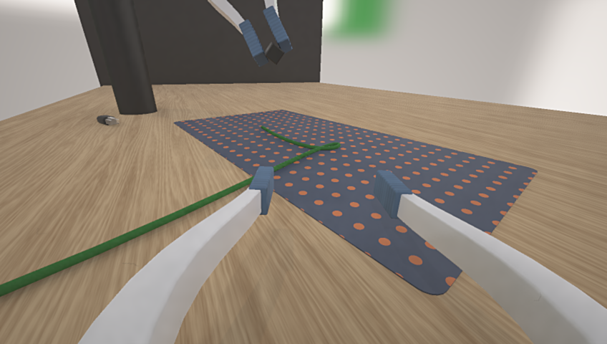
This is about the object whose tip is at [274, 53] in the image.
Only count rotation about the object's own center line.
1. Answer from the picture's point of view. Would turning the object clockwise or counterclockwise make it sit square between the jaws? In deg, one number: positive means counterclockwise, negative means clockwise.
-26
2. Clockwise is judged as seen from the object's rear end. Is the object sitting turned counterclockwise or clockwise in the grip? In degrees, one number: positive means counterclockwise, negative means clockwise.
-26
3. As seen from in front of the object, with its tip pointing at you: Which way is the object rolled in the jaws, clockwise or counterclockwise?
counterclockwise
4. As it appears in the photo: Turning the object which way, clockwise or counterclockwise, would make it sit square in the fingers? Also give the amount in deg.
clockwise, 26°
